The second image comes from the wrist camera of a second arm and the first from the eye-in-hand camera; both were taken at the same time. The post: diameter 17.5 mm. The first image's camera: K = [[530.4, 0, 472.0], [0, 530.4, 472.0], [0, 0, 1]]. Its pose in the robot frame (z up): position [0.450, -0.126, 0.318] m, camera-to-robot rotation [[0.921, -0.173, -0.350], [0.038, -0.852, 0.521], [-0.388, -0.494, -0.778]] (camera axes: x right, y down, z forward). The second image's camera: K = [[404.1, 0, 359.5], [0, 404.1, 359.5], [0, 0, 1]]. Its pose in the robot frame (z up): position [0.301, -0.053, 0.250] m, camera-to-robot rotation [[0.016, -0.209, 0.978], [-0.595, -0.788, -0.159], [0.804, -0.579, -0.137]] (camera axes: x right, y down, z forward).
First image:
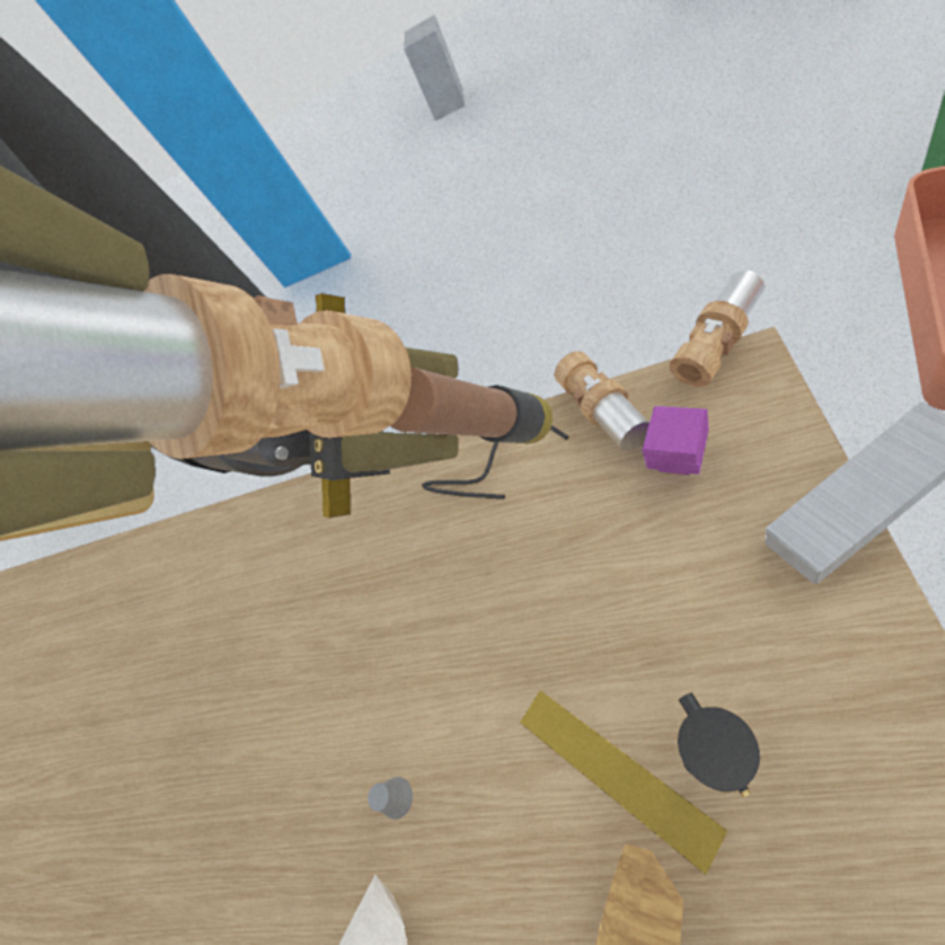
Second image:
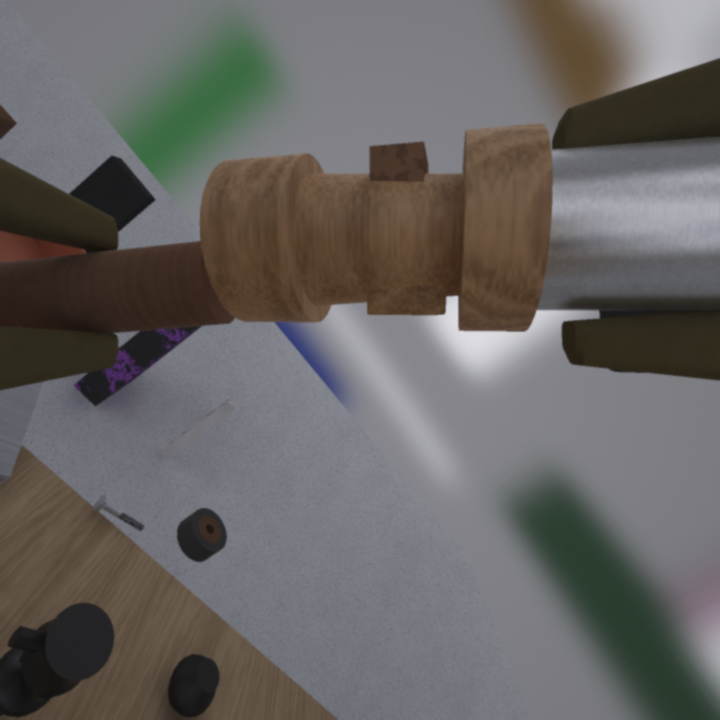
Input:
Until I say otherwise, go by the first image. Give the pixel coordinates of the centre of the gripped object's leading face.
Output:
(366, 376)
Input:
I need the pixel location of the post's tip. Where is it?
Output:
(405, 399)
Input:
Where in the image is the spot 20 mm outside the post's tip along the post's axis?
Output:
(358, 392)
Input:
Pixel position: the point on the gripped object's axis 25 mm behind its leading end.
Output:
(288, 373)
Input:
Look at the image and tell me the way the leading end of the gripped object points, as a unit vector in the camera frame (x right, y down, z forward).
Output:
[0.51, -0.13, 0.85]
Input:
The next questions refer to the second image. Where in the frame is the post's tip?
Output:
(222, 282)
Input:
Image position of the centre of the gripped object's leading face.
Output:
(244, 245)
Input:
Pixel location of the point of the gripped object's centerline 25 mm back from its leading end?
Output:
(373, 240)
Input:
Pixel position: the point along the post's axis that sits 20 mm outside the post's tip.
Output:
(315, 273)
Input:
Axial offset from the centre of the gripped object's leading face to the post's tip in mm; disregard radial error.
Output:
8.1 mm
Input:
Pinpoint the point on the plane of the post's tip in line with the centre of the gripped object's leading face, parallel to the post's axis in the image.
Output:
(204, 249)
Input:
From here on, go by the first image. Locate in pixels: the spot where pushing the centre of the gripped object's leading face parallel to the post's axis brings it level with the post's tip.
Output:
(384, 380)
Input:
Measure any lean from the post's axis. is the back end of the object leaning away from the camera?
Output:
yes
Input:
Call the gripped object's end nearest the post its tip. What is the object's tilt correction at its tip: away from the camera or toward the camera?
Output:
The tip needs 4° away from the camera.
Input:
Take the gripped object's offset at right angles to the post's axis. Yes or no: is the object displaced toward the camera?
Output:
No
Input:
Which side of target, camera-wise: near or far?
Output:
Far.
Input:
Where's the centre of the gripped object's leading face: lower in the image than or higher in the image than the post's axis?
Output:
higher
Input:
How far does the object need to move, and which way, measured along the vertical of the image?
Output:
4.0 mm toward the bottom
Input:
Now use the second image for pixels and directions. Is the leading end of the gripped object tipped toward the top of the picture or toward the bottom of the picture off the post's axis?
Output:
up
